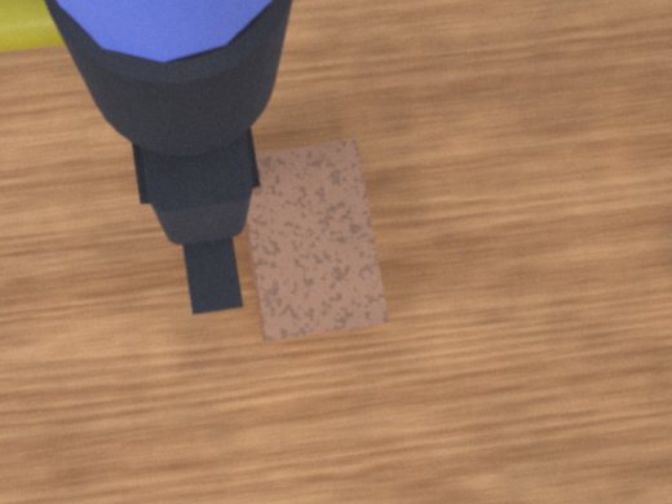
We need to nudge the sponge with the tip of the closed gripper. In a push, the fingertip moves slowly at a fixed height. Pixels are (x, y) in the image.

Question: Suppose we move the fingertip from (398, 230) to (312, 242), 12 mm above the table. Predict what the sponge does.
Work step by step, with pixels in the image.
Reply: In the image, it goes mostly left.
The center of mass is at (308, 243).
The push's line passes through the center of mass.
Pushing left, through the center of mass, slides it with almost no turn.
Answer: It slides along with almost no turn.
